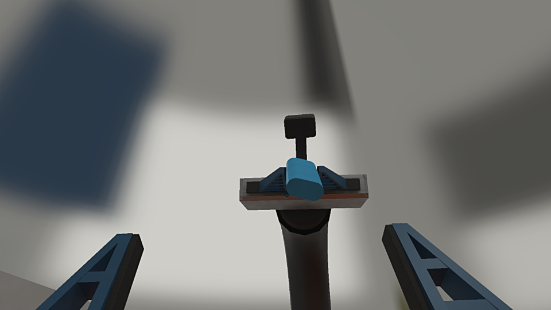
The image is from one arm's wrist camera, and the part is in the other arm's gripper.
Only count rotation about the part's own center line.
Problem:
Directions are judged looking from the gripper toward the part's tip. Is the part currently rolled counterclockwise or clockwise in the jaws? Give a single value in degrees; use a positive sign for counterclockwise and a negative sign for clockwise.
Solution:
16.2
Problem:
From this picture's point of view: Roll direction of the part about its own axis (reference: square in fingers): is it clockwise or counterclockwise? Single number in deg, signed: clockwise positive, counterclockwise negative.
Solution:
16.2
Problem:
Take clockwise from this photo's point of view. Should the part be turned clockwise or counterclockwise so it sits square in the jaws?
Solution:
Counterclockwise
